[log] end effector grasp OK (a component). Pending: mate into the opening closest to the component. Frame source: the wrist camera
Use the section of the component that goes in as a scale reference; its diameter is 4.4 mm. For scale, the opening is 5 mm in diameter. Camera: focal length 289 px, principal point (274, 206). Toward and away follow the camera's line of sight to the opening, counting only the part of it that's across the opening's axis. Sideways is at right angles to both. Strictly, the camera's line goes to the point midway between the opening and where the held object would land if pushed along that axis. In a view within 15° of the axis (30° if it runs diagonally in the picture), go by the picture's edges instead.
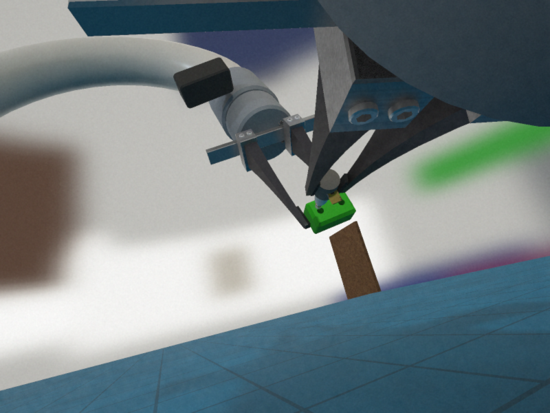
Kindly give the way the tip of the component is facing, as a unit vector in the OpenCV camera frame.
[0.00, 0.37, 0.93]
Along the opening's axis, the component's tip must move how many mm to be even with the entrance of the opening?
11.8 mm
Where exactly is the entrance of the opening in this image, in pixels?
(320, 210)
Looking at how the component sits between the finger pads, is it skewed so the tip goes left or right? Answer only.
Right
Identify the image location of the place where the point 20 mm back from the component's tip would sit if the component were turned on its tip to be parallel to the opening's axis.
(323, 192)
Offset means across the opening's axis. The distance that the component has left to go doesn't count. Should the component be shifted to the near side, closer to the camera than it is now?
No
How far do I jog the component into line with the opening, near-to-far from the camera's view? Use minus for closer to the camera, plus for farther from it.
+3.5 mm
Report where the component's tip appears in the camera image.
(318, 206)
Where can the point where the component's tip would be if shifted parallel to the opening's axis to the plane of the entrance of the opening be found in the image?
(315, 213)
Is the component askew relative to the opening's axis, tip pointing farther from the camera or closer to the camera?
Farther
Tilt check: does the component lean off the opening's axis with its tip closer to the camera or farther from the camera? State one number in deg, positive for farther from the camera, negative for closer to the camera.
4.8
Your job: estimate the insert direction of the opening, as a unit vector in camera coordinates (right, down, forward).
[-0.03, 0.44, 0.90]
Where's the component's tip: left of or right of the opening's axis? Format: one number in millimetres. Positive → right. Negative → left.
-2.6
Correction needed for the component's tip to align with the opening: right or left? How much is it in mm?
2.6 mm right
